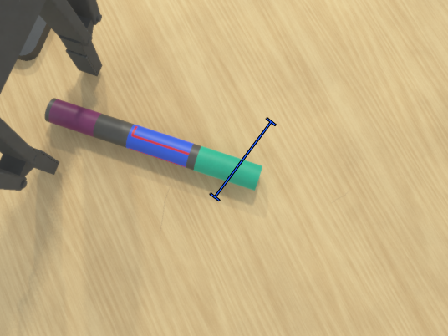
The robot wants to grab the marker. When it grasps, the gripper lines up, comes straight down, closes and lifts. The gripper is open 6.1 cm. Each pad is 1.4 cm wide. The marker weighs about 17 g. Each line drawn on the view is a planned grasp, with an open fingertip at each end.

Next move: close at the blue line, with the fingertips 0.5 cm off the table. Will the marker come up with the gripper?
Yes.
